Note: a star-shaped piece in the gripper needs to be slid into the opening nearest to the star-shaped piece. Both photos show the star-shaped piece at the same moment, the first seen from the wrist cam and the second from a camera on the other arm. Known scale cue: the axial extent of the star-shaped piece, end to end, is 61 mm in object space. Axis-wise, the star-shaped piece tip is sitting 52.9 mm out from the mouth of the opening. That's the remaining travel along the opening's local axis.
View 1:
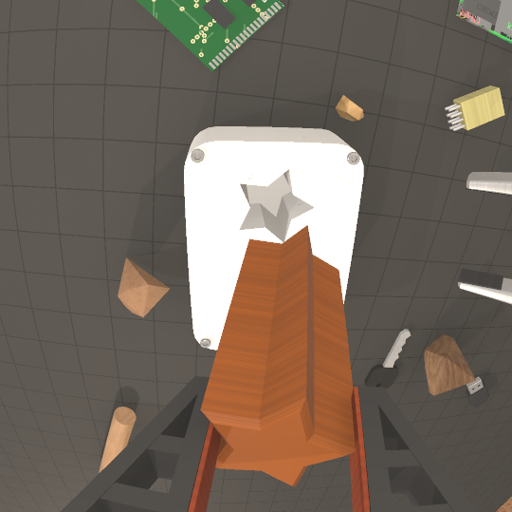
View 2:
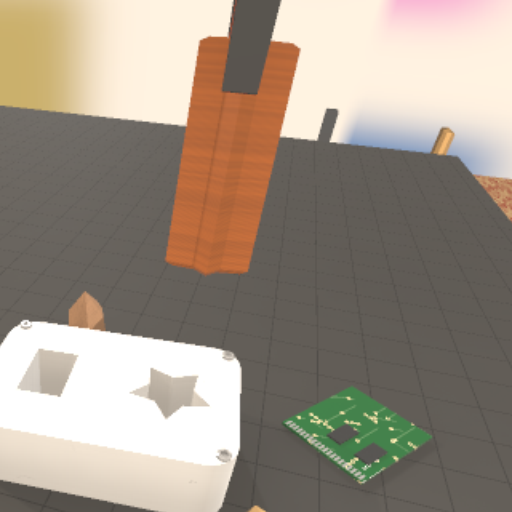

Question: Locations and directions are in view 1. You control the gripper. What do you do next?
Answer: Tilt the star-shaped piece's rear end 10.3° to the right and 4.3° further from the camera, pivoting on its tip. Shift the star-shaped piece 4.7 mm further from the camera. Then guide it straight in.
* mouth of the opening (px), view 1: [273, 207]
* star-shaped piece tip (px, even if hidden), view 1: [289, 265]
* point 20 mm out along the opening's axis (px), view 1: [280, 228]
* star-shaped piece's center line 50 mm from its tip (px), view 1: [278, 401]
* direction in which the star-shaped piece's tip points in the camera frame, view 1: [0.07, -0.44, 0.89]
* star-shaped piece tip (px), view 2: [205, 266]
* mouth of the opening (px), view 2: [170, 391]
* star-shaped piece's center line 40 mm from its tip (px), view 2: [231, 130]
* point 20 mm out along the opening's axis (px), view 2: [177, 349]
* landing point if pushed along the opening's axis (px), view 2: [182, 390]
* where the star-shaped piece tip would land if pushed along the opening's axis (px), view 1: [269, 197]
